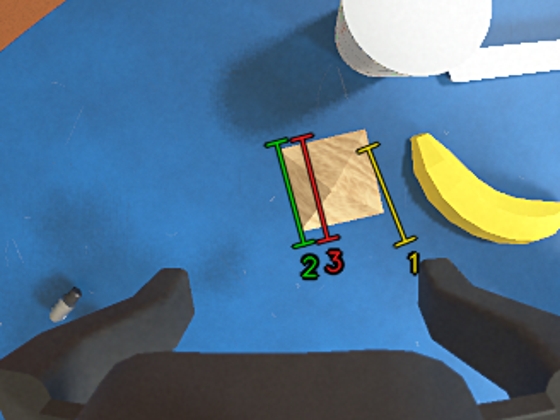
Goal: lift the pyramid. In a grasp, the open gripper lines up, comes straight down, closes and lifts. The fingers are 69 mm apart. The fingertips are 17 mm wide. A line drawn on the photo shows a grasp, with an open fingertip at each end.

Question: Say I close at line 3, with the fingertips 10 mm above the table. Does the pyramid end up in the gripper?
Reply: No
